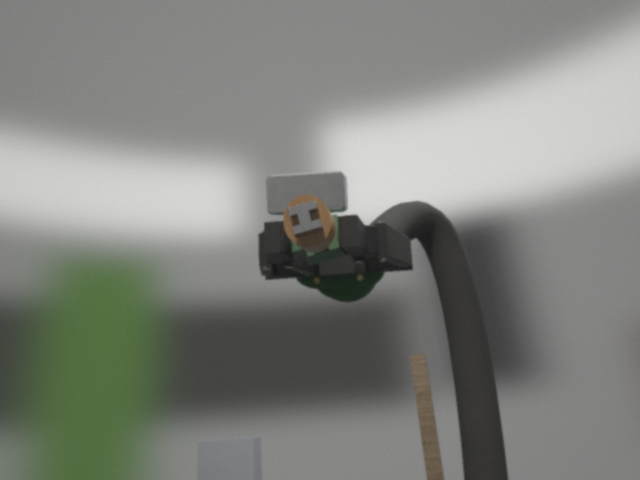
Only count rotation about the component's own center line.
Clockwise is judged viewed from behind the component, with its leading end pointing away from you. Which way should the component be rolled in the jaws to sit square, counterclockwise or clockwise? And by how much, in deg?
counterclockwise, 12°

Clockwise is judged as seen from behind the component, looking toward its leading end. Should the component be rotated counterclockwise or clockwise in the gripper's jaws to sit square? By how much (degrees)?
counterclockwise, 12°

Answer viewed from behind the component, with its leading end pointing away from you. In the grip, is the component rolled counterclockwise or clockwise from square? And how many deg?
clockwise, 12°

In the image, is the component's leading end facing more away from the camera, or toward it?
toward

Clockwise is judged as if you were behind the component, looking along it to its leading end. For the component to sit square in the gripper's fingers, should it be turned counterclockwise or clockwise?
counterclockwise
